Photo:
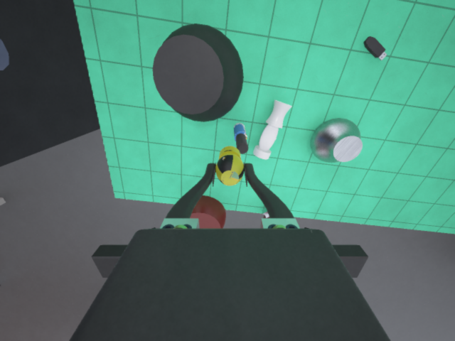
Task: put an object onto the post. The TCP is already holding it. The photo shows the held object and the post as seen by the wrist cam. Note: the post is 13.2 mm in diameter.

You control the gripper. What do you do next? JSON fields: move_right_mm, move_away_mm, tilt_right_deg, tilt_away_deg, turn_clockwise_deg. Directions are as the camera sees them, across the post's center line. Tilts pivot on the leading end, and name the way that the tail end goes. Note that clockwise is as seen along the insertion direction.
{"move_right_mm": 13.5, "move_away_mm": 1.7, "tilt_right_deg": 0, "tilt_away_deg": 0, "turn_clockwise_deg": 0}
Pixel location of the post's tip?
[242, 149]
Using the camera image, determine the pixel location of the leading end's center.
[229, 155]
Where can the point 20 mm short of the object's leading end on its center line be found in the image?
[229, 165]
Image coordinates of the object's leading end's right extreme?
[240, 155]
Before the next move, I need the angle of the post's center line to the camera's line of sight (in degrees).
22
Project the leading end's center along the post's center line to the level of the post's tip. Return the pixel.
[230, 148]
